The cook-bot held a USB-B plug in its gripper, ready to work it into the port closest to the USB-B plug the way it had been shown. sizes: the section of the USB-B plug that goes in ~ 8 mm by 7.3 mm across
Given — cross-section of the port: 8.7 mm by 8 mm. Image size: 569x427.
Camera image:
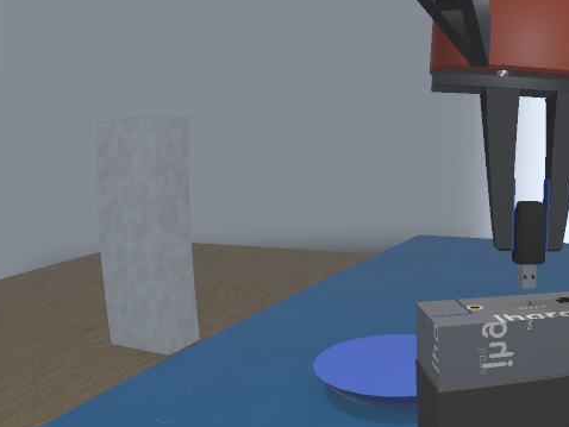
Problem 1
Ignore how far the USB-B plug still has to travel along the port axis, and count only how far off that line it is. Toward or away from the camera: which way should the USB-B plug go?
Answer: Toward the camera

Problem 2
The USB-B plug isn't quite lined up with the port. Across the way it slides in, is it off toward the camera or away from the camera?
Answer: away

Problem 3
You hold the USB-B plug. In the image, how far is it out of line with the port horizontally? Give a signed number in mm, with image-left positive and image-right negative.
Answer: -2 mm

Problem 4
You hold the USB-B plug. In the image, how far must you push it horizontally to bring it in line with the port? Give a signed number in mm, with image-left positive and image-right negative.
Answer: +2 mm

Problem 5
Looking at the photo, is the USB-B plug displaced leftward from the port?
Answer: No
